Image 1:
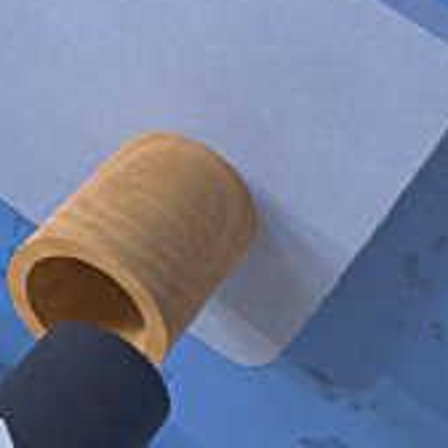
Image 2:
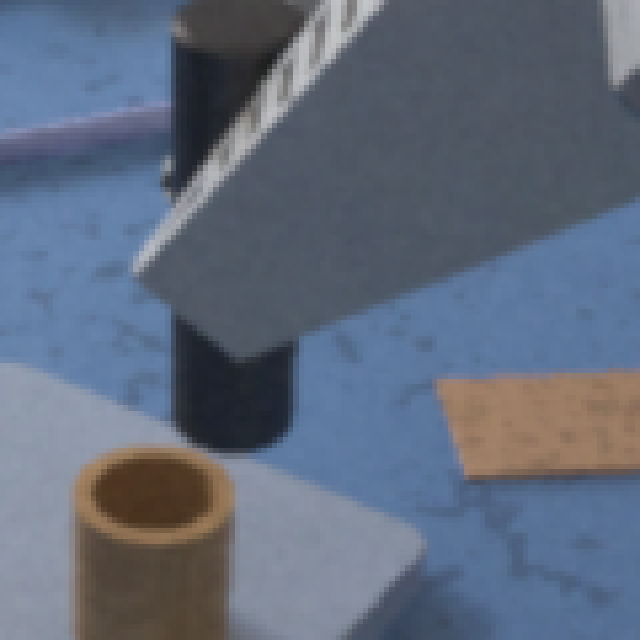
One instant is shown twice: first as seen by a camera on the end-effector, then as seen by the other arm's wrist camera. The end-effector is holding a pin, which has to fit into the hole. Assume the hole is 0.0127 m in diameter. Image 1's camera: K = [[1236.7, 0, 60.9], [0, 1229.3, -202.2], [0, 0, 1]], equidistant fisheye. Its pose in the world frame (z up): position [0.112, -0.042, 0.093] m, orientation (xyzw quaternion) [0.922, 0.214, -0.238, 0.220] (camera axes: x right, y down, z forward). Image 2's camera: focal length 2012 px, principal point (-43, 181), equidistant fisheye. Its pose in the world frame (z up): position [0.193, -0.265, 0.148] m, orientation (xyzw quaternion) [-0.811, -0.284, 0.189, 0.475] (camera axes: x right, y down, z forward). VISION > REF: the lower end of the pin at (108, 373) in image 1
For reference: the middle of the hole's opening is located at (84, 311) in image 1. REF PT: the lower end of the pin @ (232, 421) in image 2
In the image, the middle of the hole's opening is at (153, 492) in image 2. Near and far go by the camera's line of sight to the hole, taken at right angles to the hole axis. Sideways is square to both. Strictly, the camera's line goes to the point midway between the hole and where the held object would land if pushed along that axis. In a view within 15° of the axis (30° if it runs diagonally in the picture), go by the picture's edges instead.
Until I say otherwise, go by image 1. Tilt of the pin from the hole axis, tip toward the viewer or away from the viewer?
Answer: toward
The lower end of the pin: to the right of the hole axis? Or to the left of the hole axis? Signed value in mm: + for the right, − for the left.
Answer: 5.0
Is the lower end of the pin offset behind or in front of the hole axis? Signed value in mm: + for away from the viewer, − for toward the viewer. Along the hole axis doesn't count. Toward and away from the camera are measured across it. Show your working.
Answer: Image 1: tip at (108, 373), hole at (84, 311)
Image 2: tip at (232, 421), hole at (153, 492)
Let g be the gap along the axis, d the offset away from image 1's camera, and s the offset to the right in image 1
s ≈ 5.0 mm
In image 1 it looks 2.7 mm out along the axis: 0.79 g + 0.61 d - 0.02 s = 2.7
In image 2 it looks 7.1 mm out along the axis: 0.79 g - 0.47 d - 0.39 s = 7.1
Solving: g = 8.0 mm, d = -5.8 mm
Answer: -5.8
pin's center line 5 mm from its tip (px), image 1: (75, 413)
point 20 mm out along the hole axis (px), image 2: (157, 325)
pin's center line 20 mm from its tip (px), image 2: (236, 251)
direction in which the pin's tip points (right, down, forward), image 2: [0.06, 0.86, 0.51]
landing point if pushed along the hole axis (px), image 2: (229, 485)
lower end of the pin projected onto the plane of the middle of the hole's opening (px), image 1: (156, 315)
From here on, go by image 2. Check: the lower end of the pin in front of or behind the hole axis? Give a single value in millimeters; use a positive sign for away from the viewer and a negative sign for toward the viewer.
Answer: 1.5
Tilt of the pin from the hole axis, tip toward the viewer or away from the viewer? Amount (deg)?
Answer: 2° away
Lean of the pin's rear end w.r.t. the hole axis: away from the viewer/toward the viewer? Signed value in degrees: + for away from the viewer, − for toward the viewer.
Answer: -2
